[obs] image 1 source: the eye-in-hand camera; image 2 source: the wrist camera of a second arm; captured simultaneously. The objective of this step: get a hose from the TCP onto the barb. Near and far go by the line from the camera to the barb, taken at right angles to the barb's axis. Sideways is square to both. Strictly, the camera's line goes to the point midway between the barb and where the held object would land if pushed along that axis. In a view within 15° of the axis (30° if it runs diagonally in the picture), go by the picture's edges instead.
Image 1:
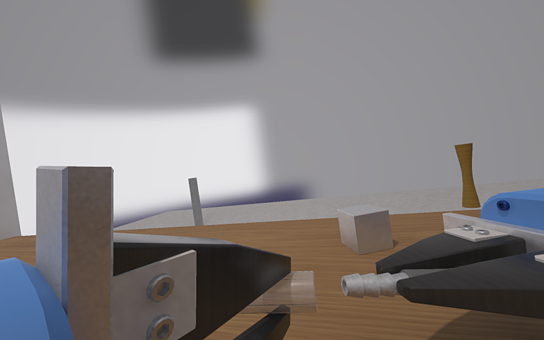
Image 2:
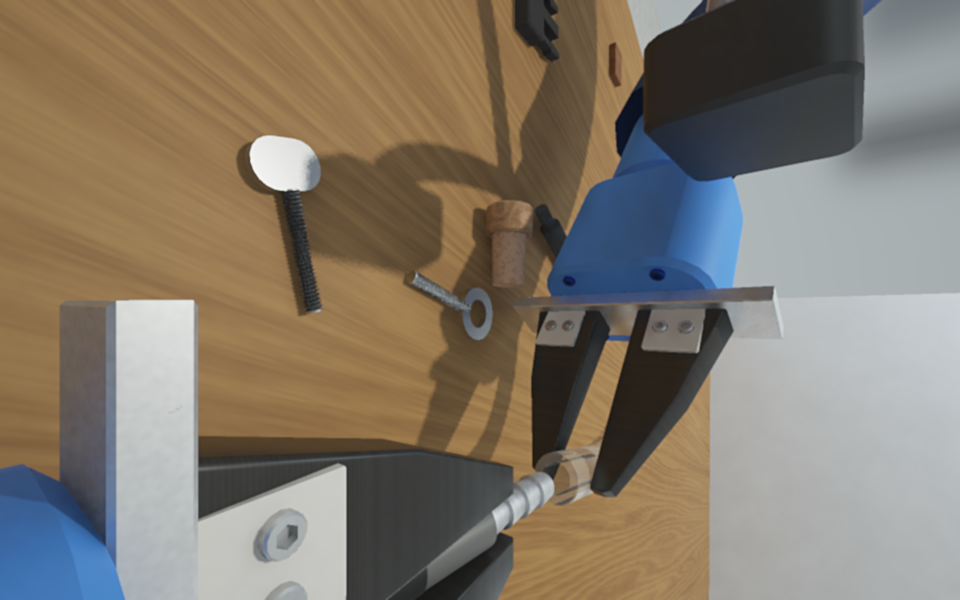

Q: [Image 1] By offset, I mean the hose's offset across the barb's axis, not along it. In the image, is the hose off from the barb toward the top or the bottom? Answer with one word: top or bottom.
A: bottom
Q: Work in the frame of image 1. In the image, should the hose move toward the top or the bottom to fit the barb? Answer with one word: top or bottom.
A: top
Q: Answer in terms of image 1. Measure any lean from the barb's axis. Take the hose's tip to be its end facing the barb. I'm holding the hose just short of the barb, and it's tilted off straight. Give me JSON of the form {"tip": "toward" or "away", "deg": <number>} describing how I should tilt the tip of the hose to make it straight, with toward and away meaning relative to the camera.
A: {"tip": "away", "deg": 14}
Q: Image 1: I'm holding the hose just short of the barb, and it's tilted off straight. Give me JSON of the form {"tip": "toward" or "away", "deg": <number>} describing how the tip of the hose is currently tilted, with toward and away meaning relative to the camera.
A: {"tip": "toward", "deg": 14}
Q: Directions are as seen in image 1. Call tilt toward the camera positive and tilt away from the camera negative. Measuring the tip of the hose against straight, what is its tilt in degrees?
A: +14°
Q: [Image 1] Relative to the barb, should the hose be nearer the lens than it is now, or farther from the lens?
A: Nearer
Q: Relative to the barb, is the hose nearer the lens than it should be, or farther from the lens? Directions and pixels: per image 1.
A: Farther
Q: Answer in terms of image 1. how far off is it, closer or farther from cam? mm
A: farther, 3.7 mm
